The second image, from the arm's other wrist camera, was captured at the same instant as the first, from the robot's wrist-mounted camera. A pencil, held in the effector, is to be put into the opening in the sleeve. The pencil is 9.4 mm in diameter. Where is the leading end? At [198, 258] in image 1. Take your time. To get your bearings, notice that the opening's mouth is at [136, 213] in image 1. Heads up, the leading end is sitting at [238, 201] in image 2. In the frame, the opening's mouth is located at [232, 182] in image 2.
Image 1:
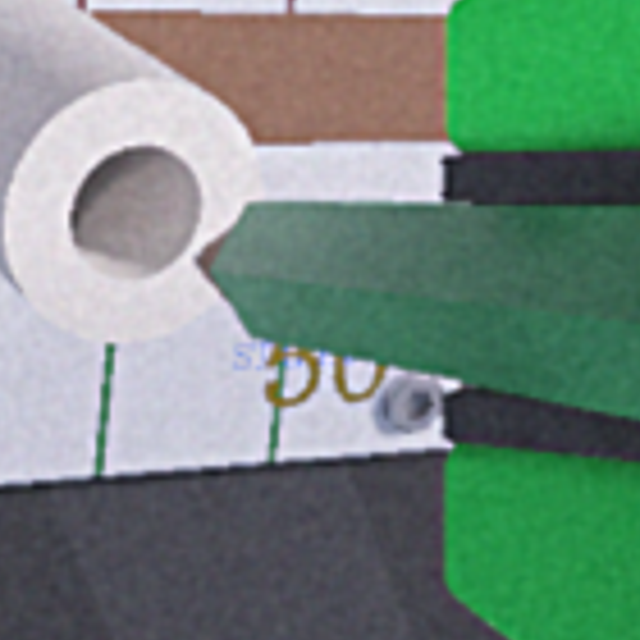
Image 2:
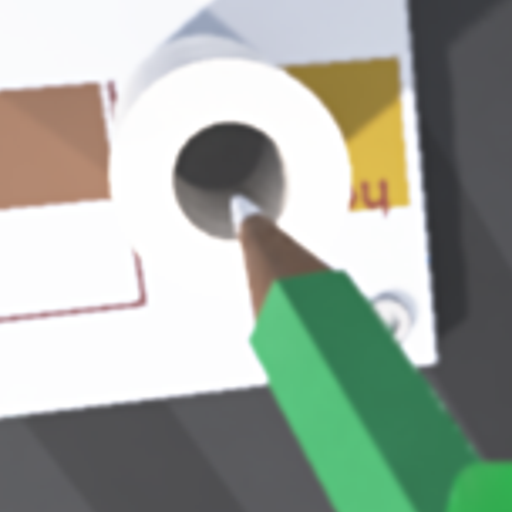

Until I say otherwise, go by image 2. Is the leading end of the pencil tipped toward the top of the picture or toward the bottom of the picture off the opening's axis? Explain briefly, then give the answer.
Leading end at [238, 201]
30 mm back along its center line: [361, 403]
If it were straight, that would be at [273, 279]
The difference has a component of 135.4 px toward the bottom of the picture
At about 16.27 px/mm, that's 135.4 / 16.27 = 8.3 mm
Its tail end leans asin(8.3 / 30) = 16° that way, so its leading end points toward the top of the picture
So: Up
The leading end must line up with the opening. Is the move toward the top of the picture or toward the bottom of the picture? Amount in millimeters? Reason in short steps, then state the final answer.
Leading end at [238, 201], opening at [232, 182]
Gap along the axis ≈ 10.3 mm
Pushed straight in, it lands at [229, 183]
Its miss has a component of 0.7 px toward the bottom of the picture
Scale that way ≈ 12.4 px/mm
Offset = 0.7 / 12.4 = 0.1 mm
So: Up, 0.1 mm
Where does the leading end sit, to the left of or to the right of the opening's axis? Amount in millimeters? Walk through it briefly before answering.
Leading end at [238, 201], opening at [232, 182]
Gap along the axis ≈ 10.3 mm
Pushed straight in, it lands at [229, 183]
Its miss has a component of 3.1 px to the left
Scale that way ≈ 12.37 px/mm
Offset = 3.1 / 12.37 = 0.3 mm
So: Left, 0.3 mm
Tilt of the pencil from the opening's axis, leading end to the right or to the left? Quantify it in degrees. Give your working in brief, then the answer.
Leading end at [238, 201]
30 mm back along its center line: [361, 403]
If it were straight, that would be at [273, 279]
The difference has a component of 84.1 px to the right
At about 16.65 px/mm, that's 84.1 / 16.65 = 5.1 mm
Its tail end leans asin(5.1 / 30) = 10° that way, so its leading end points to the left
So: Left, 10°
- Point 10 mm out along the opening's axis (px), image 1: [192, 257]
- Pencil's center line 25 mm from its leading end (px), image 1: [311, 271]
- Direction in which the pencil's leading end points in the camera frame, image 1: [-0.35, 0.00, 0.94]
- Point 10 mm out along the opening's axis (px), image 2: [241, 200]
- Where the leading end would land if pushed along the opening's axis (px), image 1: [140, 212]
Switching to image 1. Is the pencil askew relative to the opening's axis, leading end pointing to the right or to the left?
Right
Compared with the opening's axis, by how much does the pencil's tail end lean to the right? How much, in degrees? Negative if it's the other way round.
-6
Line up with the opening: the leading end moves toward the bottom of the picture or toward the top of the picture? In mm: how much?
0.0 mm
